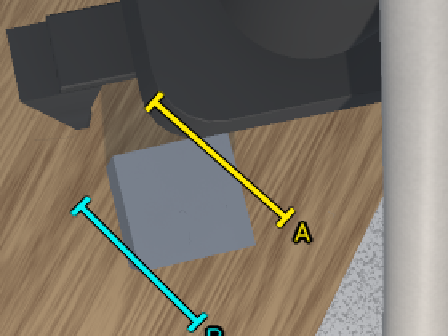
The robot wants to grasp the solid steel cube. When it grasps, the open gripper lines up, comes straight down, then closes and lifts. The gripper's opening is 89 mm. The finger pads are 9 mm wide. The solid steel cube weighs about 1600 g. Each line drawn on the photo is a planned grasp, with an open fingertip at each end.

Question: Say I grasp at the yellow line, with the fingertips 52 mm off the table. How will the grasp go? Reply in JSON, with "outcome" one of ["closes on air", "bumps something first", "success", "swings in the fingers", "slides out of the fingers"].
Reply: {"outcome": "slides out of the fingers"}
